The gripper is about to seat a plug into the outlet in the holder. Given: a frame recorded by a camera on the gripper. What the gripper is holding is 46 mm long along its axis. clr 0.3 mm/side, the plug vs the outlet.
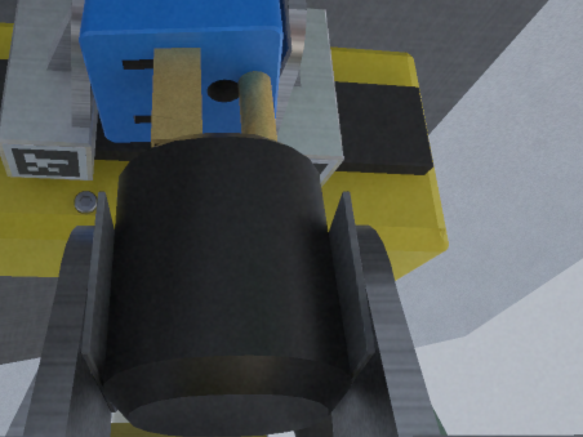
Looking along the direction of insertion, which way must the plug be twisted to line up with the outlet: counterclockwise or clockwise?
counterclockwise
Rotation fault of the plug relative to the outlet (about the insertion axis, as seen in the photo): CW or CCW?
CW
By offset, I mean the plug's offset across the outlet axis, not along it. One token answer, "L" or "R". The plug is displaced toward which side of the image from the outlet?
R
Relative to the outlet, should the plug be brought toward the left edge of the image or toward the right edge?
It should be brought toward the left edge.
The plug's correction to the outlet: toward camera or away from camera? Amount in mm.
Away from camera, 3.0 mm.
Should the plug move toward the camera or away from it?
away
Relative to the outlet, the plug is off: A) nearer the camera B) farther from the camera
A
